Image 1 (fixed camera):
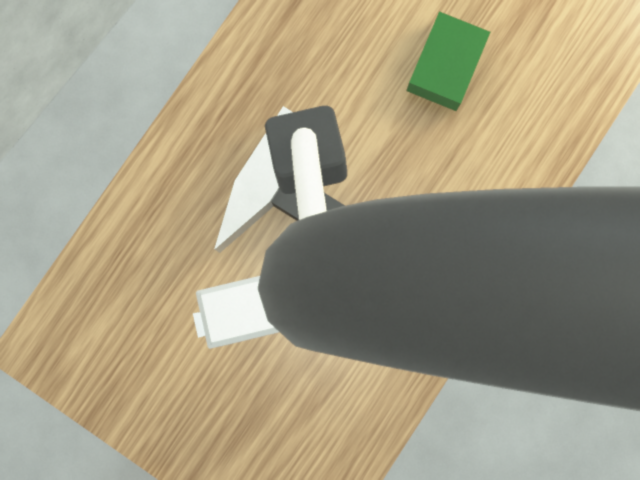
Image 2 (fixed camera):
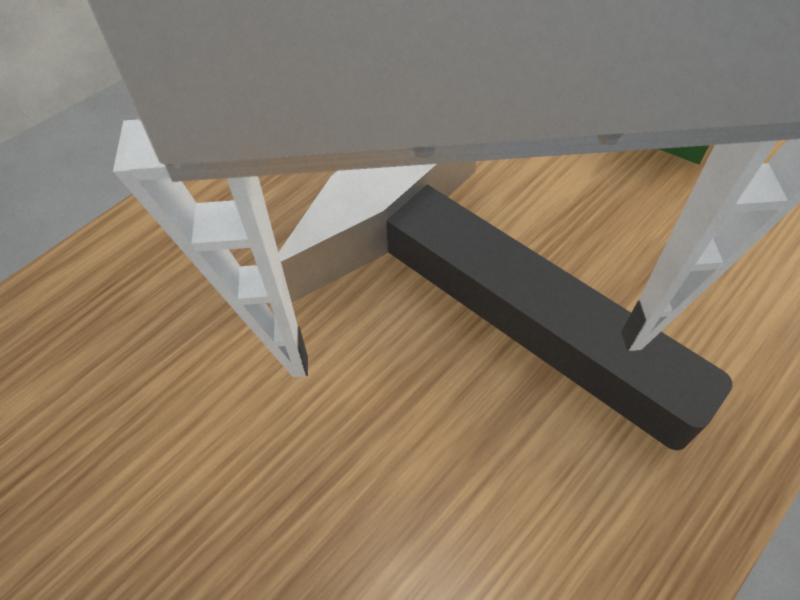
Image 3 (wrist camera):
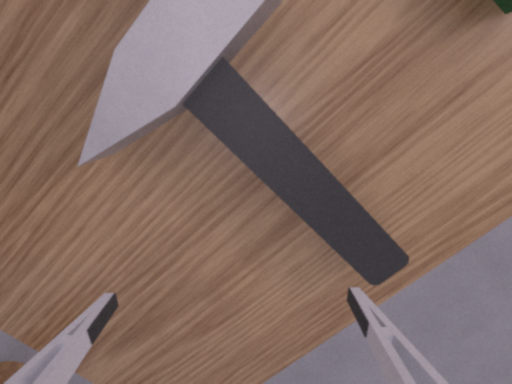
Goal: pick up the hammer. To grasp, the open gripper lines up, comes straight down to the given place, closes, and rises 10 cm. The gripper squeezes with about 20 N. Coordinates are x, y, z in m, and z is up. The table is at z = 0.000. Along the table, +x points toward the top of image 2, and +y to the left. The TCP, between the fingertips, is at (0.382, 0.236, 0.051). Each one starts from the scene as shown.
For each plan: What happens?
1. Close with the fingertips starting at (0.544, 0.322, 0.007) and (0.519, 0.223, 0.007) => A finger catches its edge, and pushes it aside.
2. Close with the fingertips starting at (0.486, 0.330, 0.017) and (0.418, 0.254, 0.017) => It swings in the fingers, since they grip too far from its center of mass.
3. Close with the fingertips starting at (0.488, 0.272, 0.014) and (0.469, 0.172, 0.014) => A finger hits the hammer on the way in.
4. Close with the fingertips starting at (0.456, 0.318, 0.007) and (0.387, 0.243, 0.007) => It swings in the fingers, since they grip too far from its center of mass.
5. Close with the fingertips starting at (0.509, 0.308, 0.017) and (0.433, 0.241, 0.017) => It's held firmly, and lifts cleanly.
